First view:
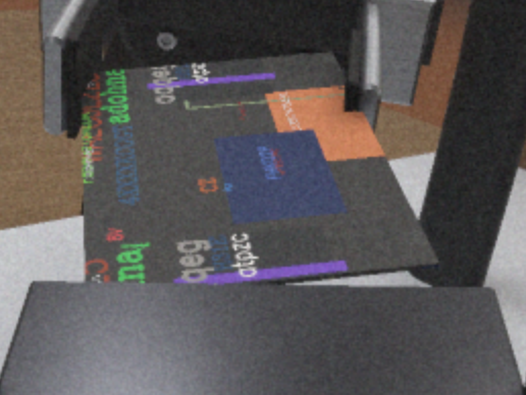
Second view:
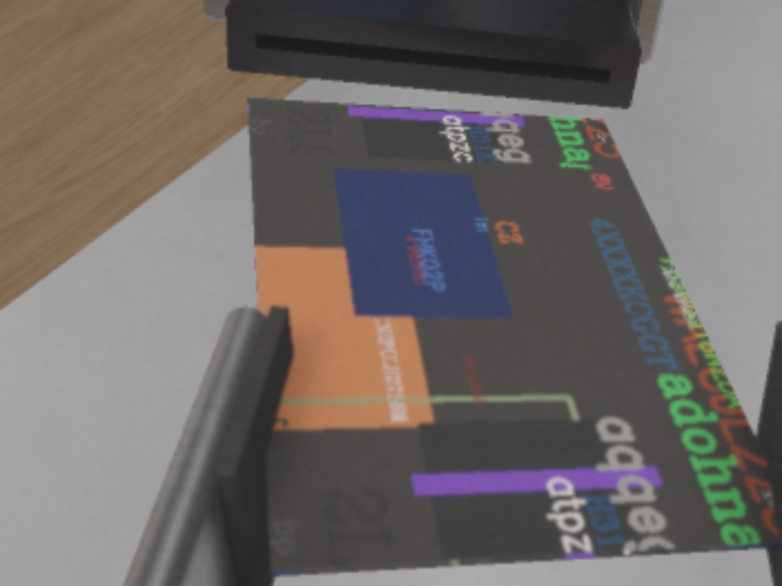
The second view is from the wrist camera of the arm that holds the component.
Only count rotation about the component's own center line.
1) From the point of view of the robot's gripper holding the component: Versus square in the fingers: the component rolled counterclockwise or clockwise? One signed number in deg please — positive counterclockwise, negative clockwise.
-9.0

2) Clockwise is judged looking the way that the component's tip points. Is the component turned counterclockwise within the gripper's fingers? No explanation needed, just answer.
no

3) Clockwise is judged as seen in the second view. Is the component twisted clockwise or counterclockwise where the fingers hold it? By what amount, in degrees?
clockwise, 9.0 deg
